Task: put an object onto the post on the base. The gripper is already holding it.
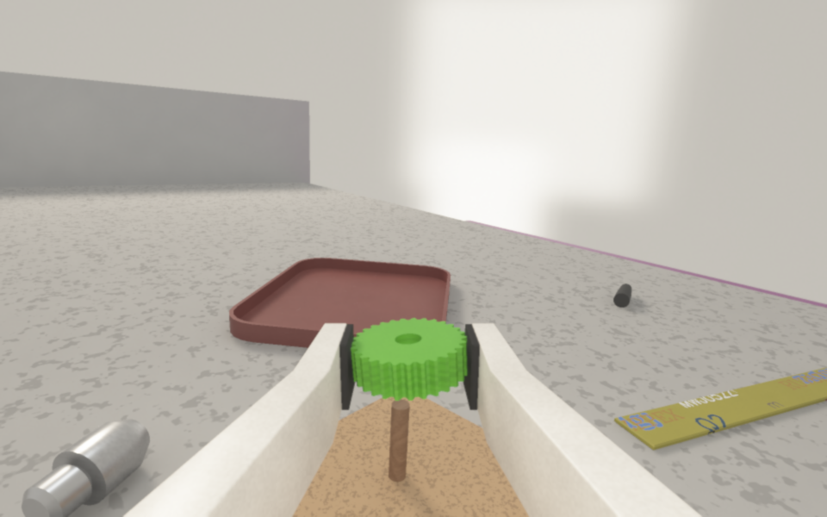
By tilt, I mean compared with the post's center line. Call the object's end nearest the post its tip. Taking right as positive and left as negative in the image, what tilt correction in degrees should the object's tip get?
-6°
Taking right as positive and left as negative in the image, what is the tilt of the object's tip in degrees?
6°
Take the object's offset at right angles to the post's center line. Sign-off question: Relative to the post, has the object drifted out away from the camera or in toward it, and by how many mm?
In toward the camera, 12.3 mm
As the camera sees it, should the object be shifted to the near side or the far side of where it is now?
the far side
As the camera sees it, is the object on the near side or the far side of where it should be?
the near side
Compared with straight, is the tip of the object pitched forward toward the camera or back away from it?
The tip is pitched forward toward the camera.
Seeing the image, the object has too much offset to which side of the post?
The right
